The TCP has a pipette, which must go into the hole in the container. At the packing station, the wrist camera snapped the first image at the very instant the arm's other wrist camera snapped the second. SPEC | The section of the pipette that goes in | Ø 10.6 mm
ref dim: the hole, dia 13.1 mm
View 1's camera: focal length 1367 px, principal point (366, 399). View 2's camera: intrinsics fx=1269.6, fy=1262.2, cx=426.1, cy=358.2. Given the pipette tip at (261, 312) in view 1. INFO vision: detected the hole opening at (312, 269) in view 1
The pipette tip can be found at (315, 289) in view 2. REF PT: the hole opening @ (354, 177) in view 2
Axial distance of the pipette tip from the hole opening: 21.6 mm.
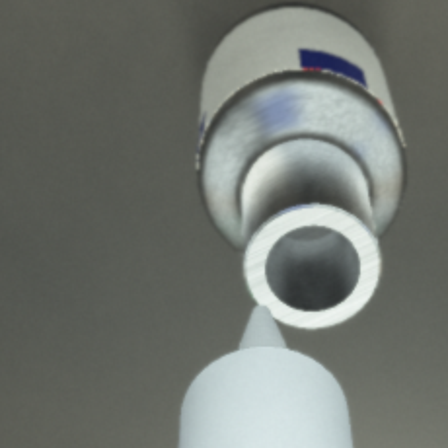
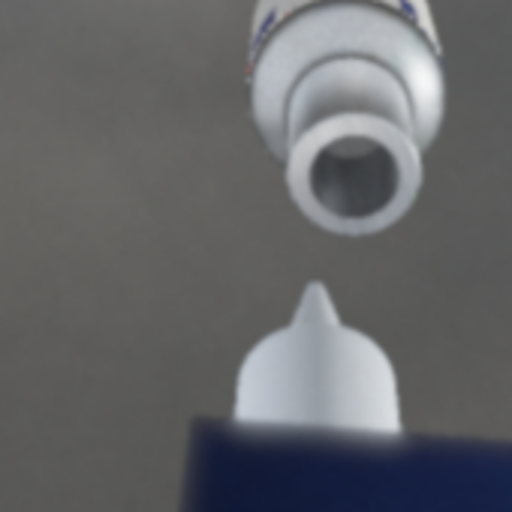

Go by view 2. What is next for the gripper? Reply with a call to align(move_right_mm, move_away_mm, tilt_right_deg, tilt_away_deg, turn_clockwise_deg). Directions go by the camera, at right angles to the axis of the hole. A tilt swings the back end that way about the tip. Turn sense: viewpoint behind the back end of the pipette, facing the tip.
align(6.0, -6.3, 0, 0, 0)
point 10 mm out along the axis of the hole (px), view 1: (316, 303)
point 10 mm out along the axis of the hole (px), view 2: (356, 206)
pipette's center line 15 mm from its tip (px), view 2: (316, 347)
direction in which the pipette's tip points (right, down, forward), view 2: [-0.08, -0.52, 0.85]
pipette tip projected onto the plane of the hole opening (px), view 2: (314, 219)
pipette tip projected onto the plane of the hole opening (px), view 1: (258, 237)
